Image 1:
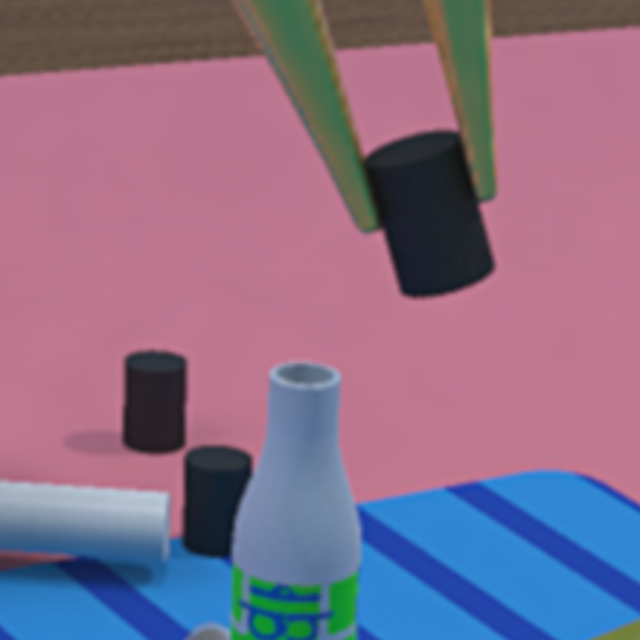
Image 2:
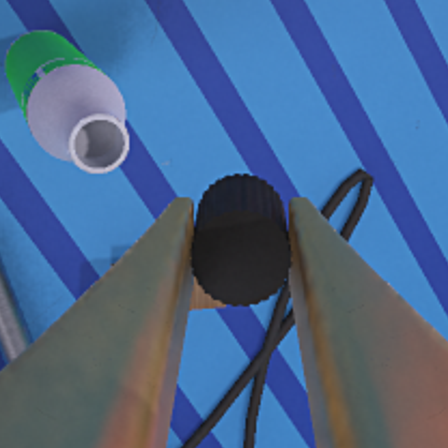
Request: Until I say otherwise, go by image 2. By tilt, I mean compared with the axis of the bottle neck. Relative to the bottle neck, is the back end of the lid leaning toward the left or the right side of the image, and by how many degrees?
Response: Toward the left side, 18.7 degrees
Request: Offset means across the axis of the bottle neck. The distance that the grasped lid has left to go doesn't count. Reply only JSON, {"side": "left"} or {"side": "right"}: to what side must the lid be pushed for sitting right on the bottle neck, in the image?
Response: {"side": "left"}
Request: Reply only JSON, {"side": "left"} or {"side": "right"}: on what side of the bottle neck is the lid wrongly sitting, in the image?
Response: {"side": "right"}
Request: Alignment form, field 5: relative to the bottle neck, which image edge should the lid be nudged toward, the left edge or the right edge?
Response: Left edge
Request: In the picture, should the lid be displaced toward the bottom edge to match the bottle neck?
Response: No
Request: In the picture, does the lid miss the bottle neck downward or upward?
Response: It misses downward in the picture.
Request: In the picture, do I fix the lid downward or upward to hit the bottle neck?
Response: Fix it upward in the picture.
